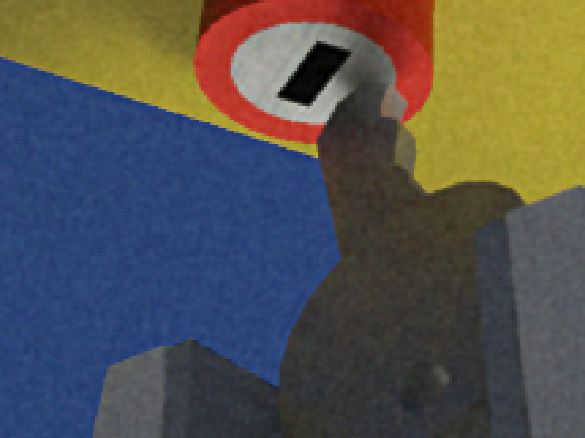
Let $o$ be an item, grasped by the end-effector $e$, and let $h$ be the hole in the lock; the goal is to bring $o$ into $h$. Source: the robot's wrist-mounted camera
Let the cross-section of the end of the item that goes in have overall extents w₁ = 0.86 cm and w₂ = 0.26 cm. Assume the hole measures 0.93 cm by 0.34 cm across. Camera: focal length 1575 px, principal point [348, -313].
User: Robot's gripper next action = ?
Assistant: Tilt the item's rear end 9 degrees left and 26 degrees away from the camera, pivoting on its tip. Roll it 29 degrees counterclockwise, as seen from its rear end. Move the item 4.2 mm left and 2.4 mm towards the camera. Then push it straight in.
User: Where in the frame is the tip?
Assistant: [358, 103]
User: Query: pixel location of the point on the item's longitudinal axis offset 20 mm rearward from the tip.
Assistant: [394, 235]
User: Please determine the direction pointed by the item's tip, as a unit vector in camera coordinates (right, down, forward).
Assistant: [-0.13, -0.25, 0.96]
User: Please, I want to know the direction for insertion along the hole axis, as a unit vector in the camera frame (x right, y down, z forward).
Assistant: [0.06, -0.64, 0.77]
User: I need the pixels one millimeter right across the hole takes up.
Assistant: 11.3
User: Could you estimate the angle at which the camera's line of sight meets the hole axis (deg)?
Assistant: 54
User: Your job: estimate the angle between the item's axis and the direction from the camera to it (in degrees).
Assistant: 31
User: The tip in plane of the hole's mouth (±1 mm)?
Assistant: Yes
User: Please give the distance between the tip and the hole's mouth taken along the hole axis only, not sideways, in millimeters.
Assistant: 1.0
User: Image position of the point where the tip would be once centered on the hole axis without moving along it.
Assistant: [312, 83]
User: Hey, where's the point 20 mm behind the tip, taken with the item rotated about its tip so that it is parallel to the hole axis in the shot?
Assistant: [345, 315]
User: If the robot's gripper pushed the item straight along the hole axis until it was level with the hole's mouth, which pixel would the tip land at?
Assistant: [358, 94]
